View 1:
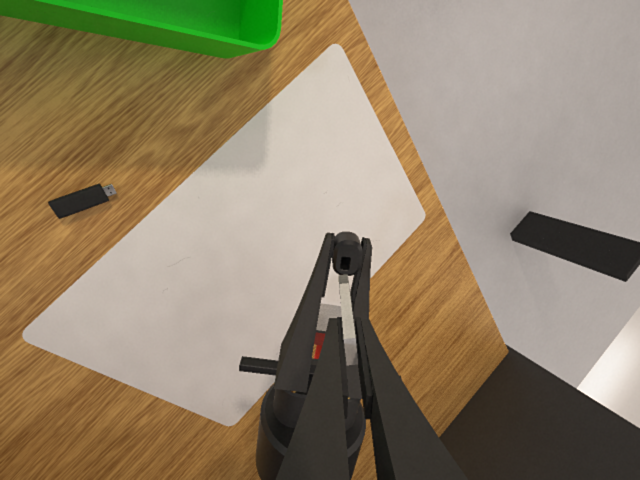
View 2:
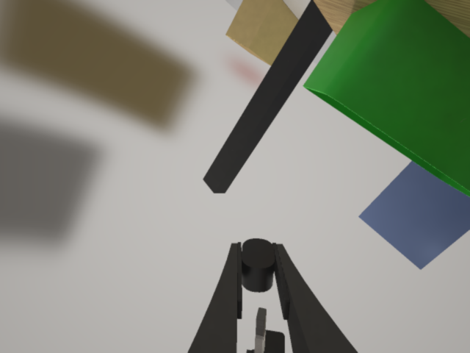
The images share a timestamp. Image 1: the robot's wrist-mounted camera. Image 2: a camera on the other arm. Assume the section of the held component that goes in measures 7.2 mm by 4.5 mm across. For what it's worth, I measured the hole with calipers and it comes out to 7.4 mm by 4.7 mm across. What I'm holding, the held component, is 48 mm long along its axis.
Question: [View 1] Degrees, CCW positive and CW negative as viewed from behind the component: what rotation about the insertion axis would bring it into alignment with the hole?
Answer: -13°
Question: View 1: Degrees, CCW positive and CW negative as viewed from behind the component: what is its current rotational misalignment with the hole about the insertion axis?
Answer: 13°
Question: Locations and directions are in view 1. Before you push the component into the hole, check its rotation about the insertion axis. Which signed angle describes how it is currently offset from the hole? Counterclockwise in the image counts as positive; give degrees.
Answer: +13°
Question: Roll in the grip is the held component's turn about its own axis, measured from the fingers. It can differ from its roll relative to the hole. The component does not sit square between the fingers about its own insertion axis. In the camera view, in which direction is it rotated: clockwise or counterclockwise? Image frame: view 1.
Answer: Counterclockwise
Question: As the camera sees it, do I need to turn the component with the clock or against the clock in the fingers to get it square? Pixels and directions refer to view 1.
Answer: with
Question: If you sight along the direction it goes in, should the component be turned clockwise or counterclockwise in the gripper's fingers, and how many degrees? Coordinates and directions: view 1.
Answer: Clockwise, 7 degrees
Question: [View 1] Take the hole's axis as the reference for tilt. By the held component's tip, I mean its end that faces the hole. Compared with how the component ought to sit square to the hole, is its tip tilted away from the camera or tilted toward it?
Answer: Toward it
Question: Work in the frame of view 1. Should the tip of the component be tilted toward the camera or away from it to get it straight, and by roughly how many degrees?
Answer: Away from the camera, 2°
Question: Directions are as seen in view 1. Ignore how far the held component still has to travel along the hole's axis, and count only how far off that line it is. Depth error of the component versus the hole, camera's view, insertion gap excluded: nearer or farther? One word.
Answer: nearer
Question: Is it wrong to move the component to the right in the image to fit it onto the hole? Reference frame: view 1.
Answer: No
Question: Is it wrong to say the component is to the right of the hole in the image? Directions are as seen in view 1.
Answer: Yes
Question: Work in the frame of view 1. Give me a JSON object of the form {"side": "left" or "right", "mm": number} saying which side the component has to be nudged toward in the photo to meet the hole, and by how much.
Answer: {"side": "right", "mm": 2.0}
